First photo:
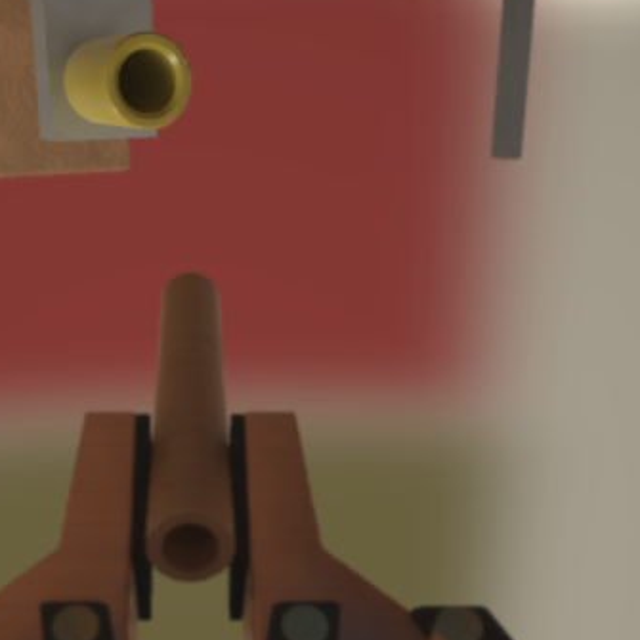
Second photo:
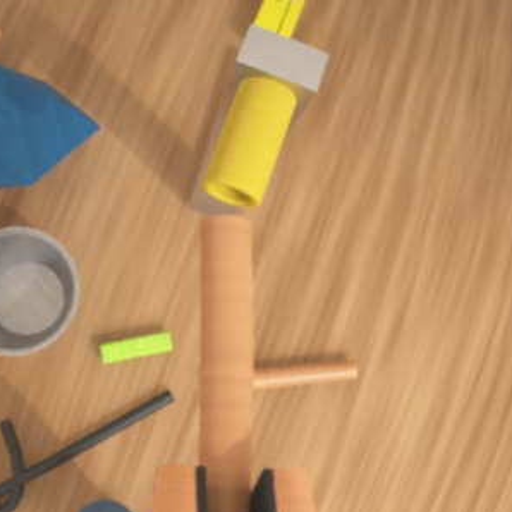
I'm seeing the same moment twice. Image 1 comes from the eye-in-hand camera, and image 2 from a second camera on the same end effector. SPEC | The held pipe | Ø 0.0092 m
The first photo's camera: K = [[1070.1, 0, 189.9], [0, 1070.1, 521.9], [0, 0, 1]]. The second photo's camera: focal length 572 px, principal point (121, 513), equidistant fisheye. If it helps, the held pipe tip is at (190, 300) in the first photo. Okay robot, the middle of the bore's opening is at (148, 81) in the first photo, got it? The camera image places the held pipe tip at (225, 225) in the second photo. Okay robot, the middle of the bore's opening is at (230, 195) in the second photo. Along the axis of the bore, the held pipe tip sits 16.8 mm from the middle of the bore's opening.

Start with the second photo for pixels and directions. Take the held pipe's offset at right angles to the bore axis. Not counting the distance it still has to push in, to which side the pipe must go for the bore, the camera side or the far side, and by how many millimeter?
To the far side, 32 mm.
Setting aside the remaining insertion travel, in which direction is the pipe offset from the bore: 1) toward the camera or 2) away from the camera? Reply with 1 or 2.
1
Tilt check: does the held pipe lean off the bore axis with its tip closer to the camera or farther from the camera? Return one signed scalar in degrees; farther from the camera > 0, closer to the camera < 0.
9
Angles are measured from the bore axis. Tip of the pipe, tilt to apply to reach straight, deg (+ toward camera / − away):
9°
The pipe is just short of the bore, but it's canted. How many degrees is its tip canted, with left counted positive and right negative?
+19°
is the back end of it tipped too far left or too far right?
right
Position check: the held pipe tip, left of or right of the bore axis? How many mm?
1 mm right
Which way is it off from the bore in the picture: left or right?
Right
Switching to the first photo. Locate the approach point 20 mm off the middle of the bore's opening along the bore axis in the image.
(187, 80)
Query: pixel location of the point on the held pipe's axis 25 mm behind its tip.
(190, 366)
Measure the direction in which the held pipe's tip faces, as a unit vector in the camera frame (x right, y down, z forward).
[0.00, -0.54, 0.84]
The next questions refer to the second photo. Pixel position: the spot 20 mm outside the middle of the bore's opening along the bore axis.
(203, 269)
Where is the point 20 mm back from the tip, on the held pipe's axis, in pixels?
(226, 330)
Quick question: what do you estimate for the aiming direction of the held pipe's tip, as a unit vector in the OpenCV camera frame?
[0.02, -1.00, -0.09]
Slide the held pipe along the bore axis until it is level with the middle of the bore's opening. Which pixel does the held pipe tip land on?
(253, 148)
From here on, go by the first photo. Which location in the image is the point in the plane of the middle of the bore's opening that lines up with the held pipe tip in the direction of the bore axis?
(159, 283)
